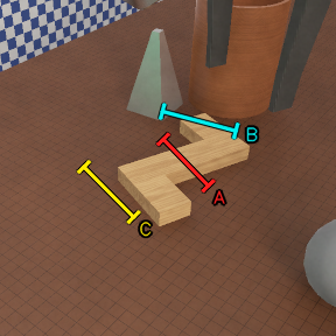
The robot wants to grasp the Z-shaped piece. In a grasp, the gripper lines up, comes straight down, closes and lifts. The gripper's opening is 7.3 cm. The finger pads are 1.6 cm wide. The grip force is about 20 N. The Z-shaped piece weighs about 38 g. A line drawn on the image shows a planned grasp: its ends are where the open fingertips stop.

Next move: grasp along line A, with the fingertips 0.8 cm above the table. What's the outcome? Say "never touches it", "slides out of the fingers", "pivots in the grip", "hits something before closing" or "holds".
holds
